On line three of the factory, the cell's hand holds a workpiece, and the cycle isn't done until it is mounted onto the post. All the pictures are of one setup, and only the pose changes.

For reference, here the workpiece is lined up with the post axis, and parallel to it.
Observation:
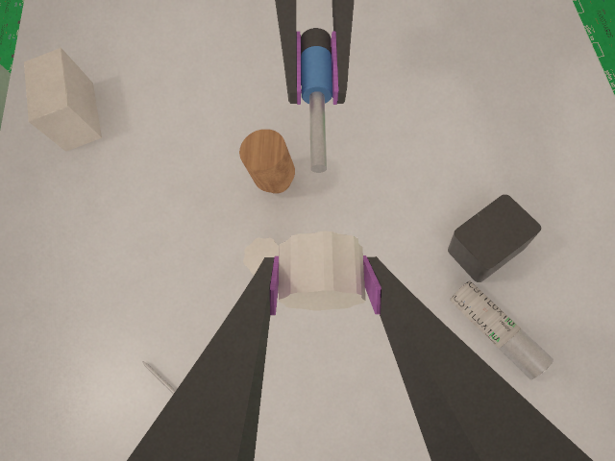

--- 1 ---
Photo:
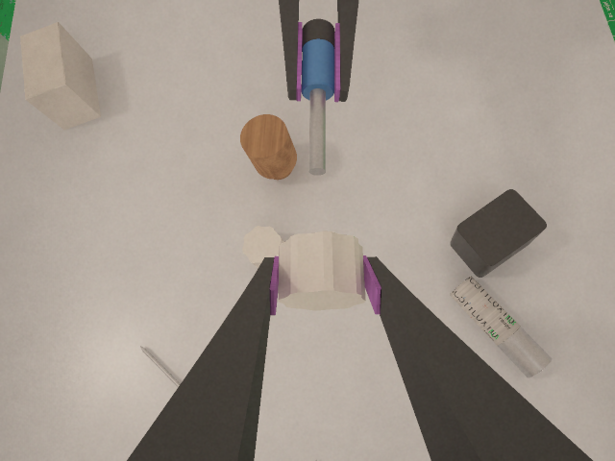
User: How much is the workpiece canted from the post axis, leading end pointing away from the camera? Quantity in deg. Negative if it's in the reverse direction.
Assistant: 3

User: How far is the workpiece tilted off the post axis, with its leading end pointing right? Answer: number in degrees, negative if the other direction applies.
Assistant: -2
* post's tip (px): [317, 171]
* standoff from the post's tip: 25.6 mm

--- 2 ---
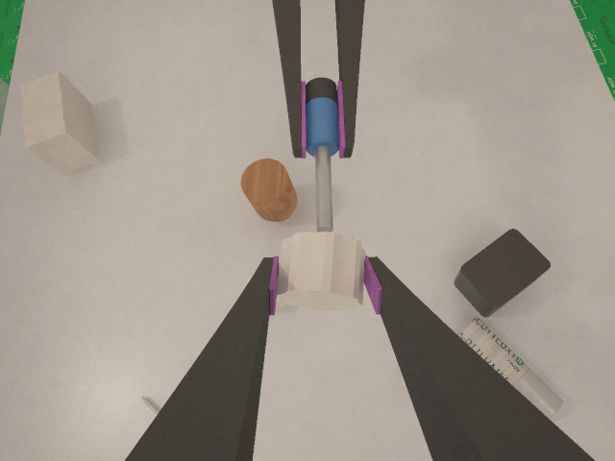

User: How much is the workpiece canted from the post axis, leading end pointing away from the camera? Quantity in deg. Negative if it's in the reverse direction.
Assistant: 0

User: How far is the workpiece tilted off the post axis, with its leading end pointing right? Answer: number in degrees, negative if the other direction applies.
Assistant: 6
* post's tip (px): [324, 229]
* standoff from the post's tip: 6.6 mm

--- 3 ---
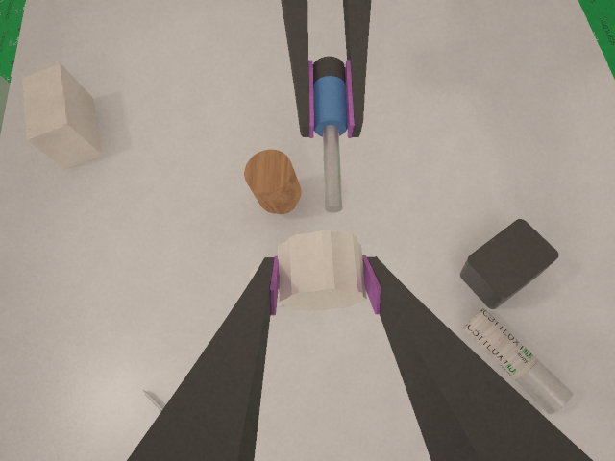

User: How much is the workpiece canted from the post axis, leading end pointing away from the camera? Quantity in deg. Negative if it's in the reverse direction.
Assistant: 0

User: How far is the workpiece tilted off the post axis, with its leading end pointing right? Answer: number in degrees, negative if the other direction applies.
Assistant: -2
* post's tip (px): [333, 209]
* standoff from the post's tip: 11.6 mm

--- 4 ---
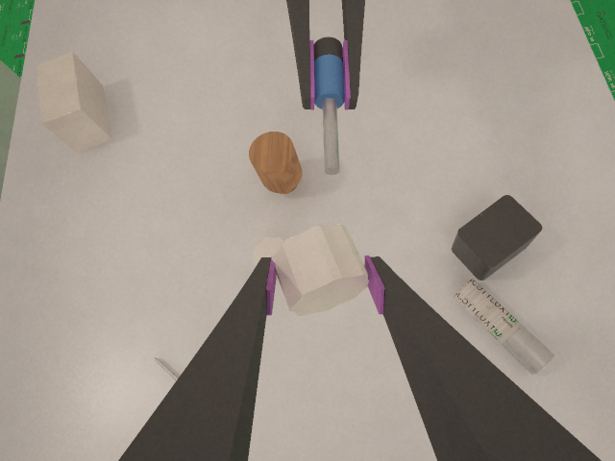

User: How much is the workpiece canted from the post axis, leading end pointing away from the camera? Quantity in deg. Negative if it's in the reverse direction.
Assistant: 5

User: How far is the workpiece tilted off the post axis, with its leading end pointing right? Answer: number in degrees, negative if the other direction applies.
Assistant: -20
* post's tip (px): [332, 171]
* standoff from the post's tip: 32.8 mm

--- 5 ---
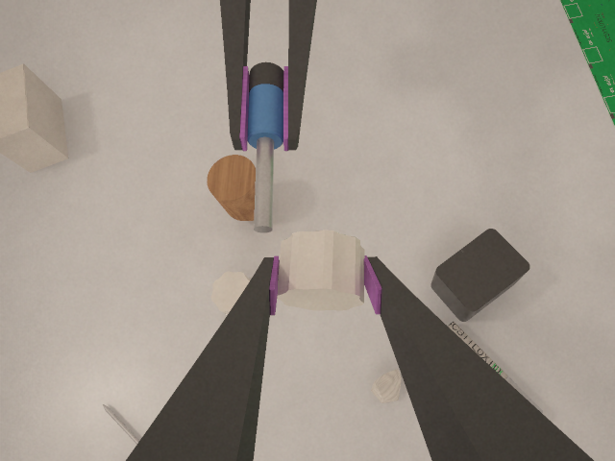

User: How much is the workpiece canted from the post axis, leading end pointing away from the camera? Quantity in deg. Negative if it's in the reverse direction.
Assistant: 1

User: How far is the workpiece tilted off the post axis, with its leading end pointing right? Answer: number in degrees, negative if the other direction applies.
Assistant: 4
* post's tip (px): [263, 229]
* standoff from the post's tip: 1.1 mm

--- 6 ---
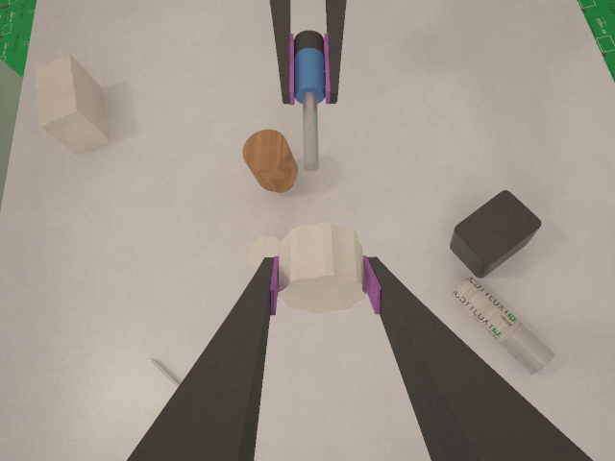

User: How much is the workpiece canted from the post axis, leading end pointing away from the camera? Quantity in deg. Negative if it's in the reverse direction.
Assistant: 11

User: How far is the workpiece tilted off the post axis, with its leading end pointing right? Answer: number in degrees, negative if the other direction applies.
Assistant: -1
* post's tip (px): [311, 167]
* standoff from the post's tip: 31.6 mm

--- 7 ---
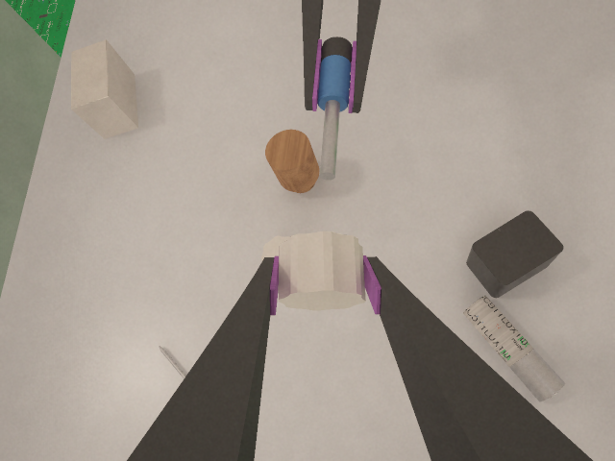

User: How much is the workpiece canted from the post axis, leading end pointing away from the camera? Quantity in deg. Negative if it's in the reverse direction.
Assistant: 1

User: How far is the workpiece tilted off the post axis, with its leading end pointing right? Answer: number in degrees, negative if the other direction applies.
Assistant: -5
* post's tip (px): [327, 176]
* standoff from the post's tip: 28.6 mm
